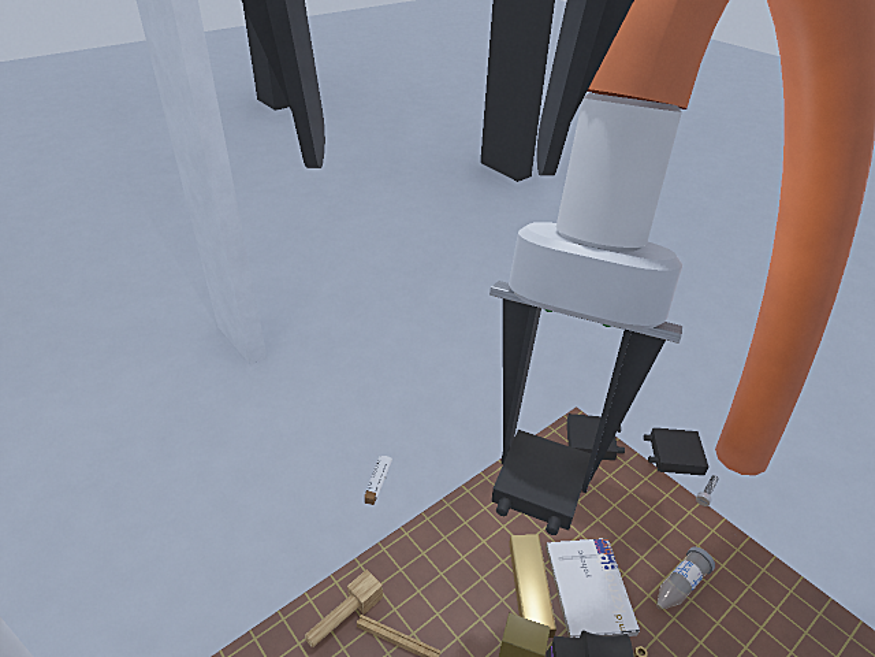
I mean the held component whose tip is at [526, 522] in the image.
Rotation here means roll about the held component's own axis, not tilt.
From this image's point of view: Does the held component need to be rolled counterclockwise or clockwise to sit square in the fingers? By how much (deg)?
1.2 degrees counterclockwise
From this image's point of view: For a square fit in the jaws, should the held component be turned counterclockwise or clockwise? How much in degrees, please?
1.2 degrees counterclockwise
